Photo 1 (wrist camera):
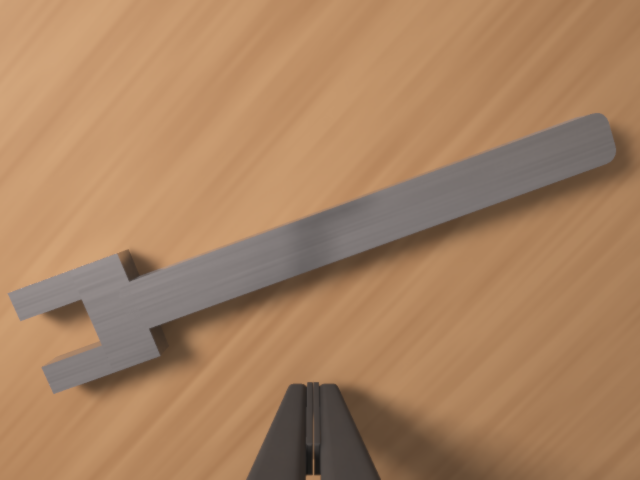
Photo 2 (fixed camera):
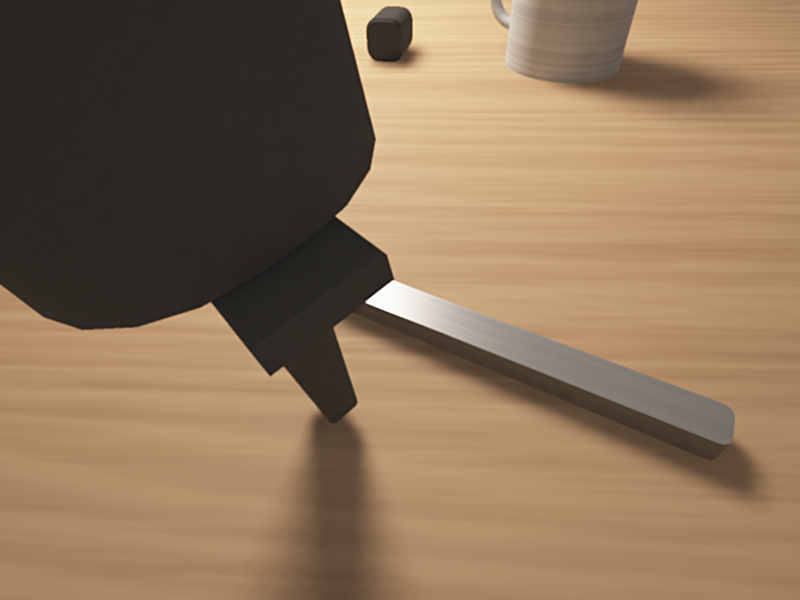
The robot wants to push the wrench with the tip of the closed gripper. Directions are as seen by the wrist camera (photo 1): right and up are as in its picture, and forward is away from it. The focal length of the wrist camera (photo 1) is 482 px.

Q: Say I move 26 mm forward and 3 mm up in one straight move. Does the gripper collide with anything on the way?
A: Yes
